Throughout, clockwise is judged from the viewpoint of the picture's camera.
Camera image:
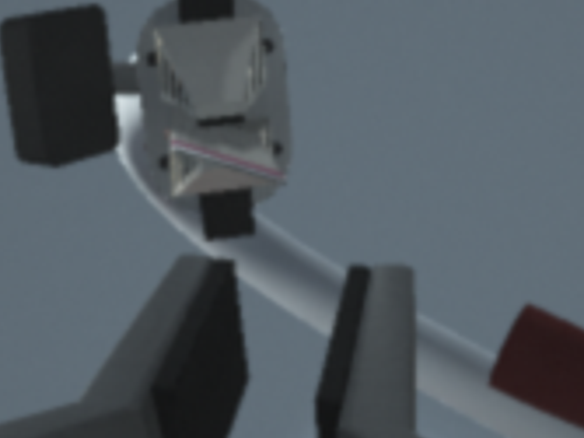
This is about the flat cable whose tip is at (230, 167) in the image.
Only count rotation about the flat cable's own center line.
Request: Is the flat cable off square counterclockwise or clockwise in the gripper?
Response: Clockwise

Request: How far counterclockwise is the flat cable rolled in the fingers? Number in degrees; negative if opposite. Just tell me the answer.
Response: -25
